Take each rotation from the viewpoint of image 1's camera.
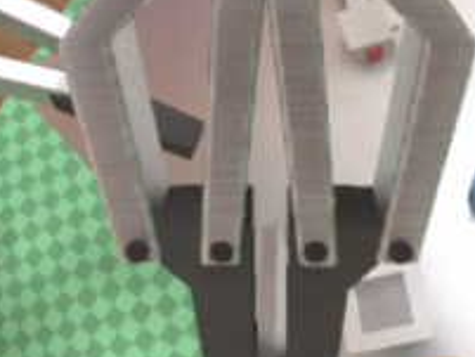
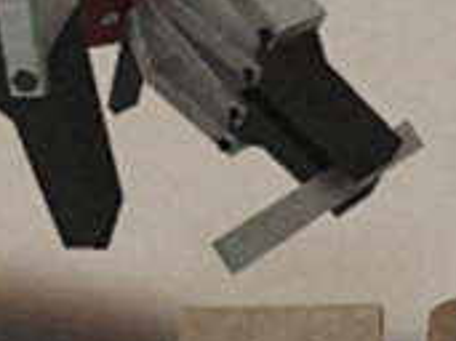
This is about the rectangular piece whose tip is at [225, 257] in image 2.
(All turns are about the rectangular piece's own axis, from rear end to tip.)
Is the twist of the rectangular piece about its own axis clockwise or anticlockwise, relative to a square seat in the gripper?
anticlockwise
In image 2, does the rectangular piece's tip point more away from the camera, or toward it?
toward
